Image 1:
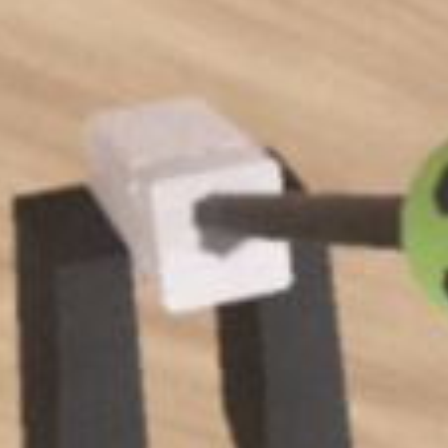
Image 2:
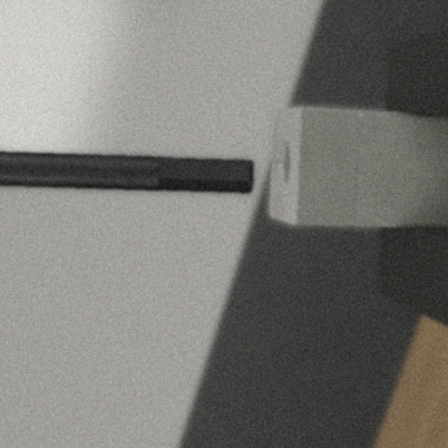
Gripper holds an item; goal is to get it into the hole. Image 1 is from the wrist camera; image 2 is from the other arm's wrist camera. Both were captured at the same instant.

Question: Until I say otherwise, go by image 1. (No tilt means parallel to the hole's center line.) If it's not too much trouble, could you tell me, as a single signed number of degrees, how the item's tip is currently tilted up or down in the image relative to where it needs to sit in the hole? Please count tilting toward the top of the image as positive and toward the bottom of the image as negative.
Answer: -16.8°

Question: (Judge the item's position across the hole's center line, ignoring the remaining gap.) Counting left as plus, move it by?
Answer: -1.6 mm

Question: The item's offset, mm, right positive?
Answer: -1.6 mm

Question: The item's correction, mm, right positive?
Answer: 1.6 mm

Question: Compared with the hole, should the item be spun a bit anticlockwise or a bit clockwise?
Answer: anticlockwise

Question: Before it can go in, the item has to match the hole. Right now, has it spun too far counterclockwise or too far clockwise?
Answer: clockwise

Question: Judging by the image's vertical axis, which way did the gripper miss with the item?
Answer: Up

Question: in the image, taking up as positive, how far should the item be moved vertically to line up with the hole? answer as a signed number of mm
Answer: -3.2 mm

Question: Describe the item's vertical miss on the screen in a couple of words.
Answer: Too far up
